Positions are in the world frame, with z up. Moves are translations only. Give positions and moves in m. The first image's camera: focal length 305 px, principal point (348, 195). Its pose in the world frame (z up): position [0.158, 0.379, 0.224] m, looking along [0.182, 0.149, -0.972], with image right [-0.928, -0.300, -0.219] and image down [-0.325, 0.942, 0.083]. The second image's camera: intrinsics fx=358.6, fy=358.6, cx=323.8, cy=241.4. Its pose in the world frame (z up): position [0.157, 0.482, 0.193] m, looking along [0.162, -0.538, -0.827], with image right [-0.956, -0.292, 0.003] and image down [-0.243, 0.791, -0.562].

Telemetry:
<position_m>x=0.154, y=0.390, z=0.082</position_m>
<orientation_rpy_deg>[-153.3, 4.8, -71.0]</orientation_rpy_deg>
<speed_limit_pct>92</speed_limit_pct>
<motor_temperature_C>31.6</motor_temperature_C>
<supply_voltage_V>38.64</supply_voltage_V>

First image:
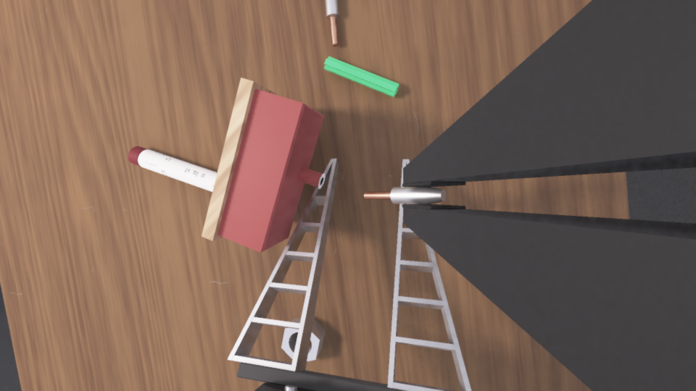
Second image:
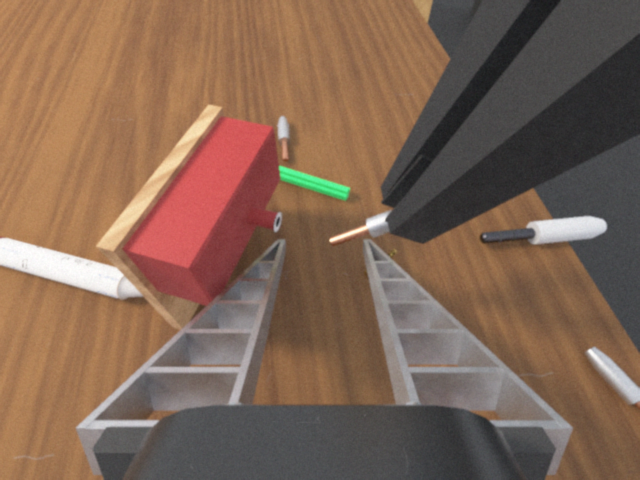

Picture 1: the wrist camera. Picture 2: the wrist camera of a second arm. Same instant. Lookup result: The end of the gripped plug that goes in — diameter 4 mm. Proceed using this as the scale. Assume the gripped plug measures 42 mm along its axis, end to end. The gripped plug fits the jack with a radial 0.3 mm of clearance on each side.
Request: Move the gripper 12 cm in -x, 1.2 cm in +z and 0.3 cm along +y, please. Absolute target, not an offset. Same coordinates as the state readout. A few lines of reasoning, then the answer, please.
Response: Now at x=0.154, y=0.390, z=0.082
Move by x=-0.120, y=0.003, z=0.012
x: 0.154 - 0.120 = 0.034
y: 0.390 + 0.003 = 0.393
z: 0.082 + 0.012 = 0.094
Answer: x=0.034, y=0.393, z=0.094
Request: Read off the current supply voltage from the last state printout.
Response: 38.64 V
